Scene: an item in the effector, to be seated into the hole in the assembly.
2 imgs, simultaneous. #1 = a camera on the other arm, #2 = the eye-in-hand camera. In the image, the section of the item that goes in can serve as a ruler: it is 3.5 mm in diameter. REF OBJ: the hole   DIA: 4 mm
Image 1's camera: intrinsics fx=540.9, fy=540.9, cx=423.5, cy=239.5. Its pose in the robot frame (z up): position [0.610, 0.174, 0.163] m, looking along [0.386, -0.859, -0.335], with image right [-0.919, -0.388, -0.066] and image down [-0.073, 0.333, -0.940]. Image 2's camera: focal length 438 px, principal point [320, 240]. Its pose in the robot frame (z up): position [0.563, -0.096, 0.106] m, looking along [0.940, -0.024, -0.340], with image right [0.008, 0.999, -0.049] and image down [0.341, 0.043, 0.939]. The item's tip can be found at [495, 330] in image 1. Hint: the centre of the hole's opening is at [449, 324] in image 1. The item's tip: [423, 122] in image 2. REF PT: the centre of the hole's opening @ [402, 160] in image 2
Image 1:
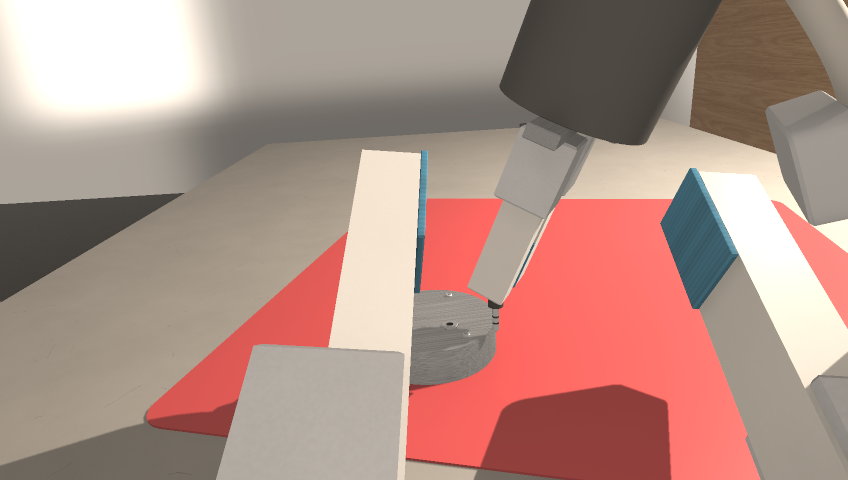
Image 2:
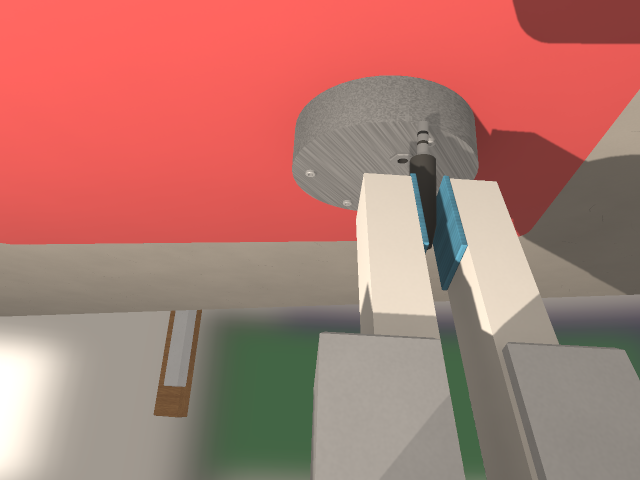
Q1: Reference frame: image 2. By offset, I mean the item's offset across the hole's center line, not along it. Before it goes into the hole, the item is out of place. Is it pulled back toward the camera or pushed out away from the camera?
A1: Pulled back
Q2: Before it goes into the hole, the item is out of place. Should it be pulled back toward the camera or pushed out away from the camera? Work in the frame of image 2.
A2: Pushed out
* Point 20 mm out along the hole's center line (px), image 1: [447, 290]
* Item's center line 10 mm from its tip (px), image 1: [495, 312]
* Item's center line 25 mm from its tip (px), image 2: [422, 192]
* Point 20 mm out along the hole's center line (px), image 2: [403, 209]
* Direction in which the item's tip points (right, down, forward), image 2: [0.08, -0.94, 0.34]
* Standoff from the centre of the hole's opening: 1.3 mm
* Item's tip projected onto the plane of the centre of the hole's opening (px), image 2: [422, 119]
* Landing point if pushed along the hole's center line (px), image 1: [495, 332]
